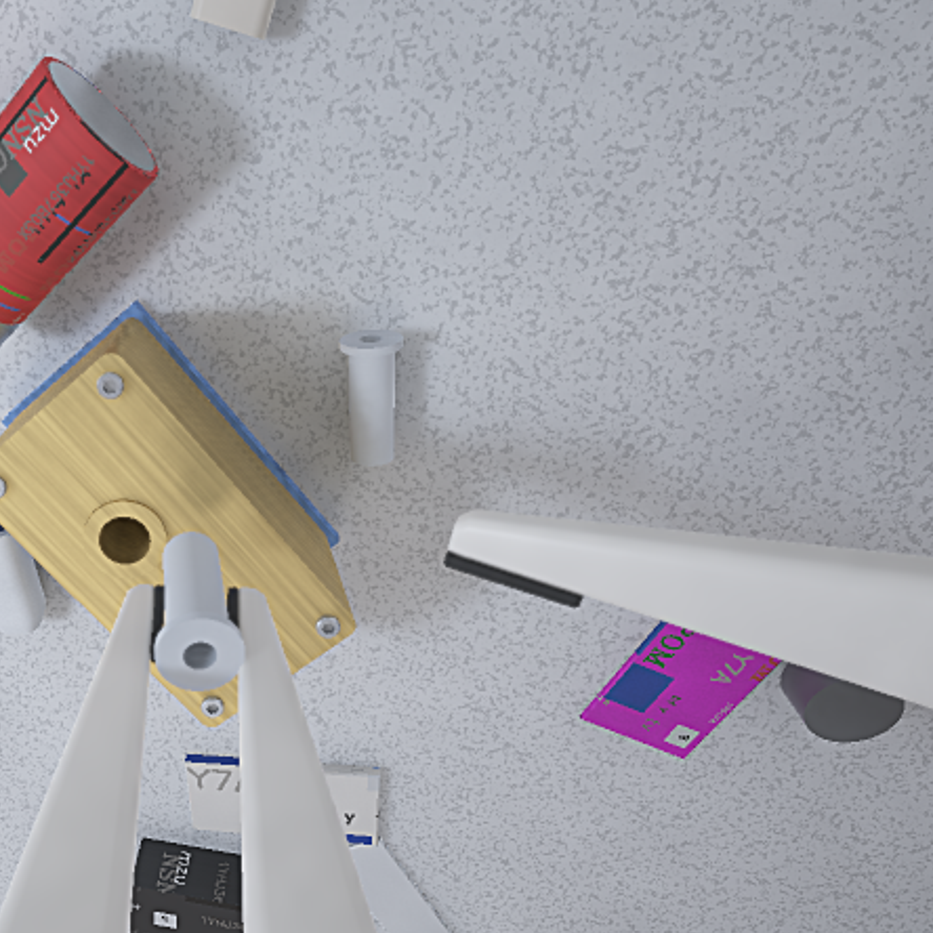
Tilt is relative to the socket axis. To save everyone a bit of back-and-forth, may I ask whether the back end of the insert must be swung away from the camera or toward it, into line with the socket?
Toward

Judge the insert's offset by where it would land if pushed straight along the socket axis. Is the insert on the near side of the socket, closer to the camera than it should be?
Yes

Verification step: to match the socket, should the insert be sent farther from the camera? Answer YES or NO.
YES

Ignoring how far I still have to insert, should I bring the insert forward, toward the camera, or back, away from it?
I should bring it back.

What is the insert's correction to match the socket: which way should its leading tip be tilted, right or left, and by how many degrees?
Right, 5 degrees

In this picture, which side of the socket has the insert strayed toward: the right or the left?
It has strayed toward the right.

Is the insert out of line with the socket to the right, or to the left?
right

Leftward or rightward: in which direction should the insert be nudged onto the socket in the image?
Leftward
